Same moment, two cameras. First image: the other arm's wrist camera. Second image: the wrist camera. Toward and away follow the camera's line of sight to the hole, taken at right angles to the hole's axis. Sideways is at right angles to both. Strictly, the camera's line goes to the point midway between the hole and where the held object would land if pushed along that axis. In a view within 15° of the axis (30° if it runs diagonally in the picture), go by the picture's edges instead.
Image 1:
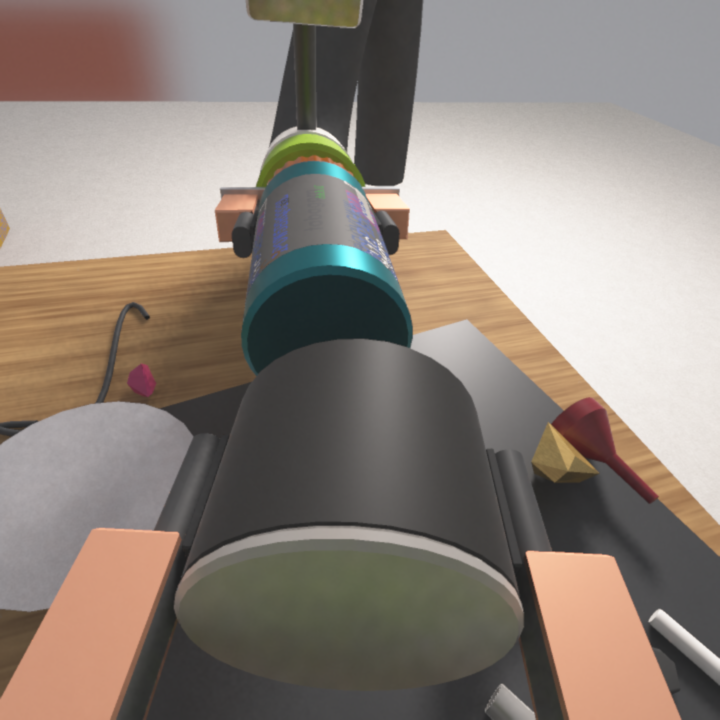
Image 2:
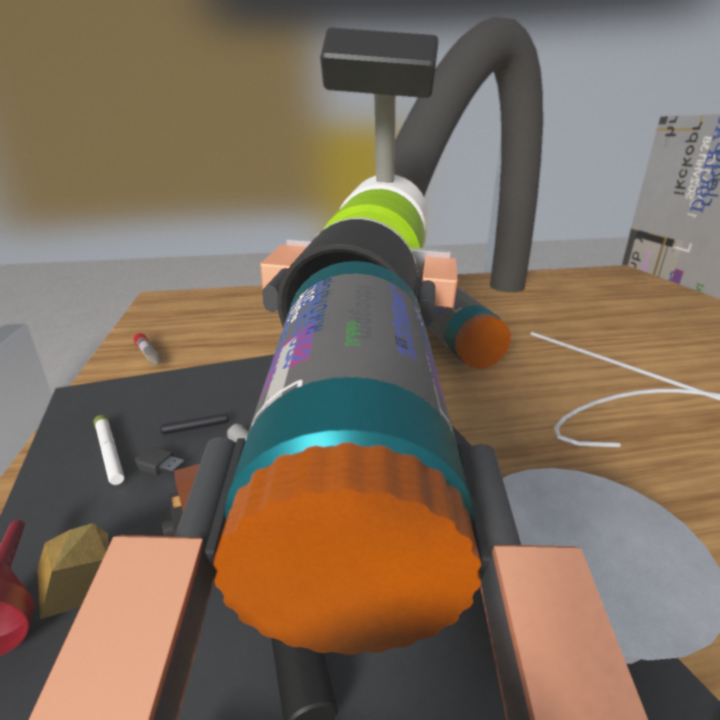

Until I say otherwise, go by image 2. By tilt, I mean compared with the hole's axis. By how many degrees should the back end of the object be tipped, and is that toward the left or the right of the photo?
8°, toward the left.
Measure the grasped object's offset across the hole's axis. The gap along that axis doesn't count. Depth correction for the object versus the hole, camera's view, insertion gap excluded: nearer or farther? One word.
farther
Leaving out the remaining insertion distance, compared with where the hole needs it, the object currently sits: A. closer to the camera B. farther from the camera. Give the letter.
A
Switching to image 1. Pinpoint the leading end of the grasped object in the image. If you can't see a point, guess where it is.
[329, 346]
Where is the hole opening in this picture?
[358, 433]
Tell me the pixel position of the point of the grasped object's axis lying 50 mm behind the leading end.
[321, 272]
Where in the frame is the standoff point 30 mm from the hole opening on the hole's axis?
[361, 367]
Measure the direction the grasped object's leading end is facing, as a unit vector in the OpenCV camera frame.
[0.12, 0.63, -0.77]
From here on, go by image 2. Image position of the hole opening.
[343, 312]
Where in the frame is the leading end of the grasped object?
[355, 323]
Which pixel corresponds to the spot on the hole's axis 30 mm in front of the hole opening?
[330, 340]
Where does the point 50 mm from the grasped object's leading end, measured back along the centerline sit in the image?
[353, 389]
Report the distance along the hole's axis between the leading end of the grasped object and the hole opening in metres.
0.0291 m
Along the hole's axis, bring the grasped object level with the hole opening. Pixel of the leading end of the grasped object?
[365, 297]
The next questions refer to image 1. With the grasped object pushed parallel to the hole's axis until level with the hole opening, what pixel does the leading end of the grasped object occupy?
[320, 409]
